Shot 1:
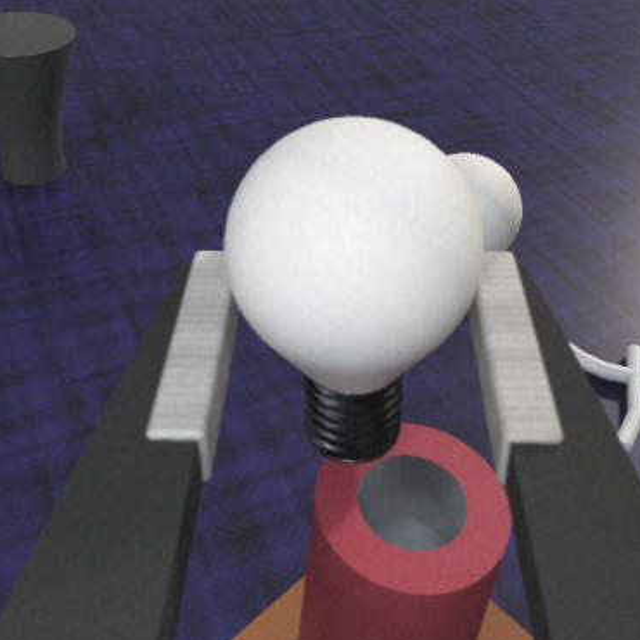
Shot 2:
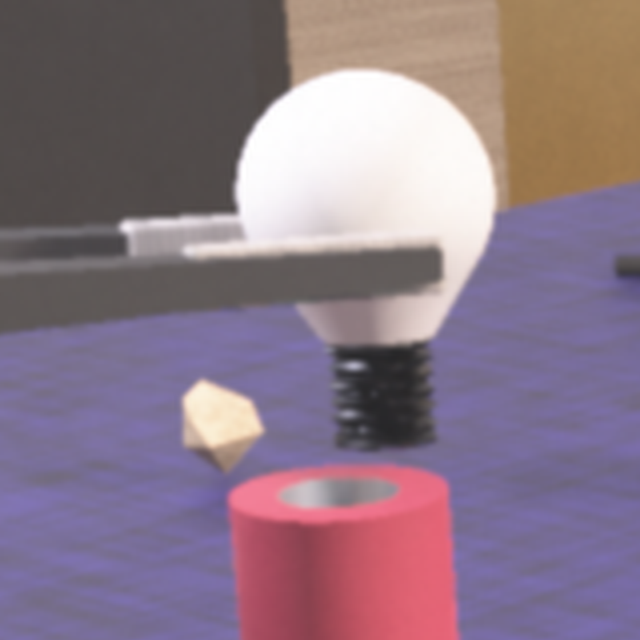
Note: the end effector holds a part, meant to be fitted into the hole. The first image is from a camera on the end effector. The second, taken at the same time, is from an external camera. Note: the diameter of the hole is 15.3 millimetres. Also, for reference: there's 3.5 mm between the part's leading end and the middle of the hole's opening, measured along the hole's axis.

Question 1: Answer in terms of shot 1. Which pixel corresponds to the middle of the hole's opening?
[412, 500]
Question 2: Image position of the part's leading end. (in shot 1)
[353, 428]
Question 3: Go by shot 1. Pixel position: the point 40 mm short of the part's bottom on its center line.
[353, 194]
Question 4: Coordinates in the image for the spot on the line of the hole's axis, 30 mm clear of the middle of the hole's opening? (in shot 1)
[446, 339]
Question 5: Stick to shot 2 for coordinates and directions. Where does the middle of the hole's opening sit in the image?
[339, 492]
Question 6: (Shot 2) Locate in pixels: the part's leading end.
[386, 443]
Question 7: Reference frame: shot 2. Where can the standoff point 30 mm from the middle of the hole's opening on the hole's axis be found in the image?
[322, 263]
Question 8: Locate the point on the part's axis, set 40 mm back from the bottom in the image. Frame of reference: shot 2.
[362, 137]
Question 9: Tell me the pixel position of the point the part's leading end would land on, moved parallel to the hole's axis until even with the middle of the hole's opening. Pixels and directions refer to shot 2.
[388, 469]
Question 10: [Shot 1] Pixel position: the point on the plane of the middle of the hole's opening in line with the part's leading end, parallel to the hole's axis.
[351, 444]
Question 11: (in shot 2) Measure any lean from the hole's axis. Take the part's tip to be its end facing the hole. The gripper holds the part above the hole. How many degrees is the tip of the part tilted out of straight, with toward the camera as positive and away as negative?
+6°
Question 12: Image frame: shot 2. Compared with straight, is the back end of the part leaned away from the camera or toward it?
Away from the camera
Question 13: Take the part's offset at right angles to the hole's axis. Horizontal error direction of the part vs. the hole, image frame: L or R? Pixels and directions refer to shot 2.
R
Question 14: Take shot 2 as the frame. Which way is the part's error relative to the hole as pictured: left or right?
Right
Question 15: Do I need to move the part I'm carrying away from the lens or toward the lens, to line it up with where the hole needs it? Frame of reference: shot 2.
I need to move it toward the lens.
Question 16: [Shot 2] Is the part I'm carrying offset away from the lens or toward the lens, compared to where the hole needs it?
It's offset away from the lens.
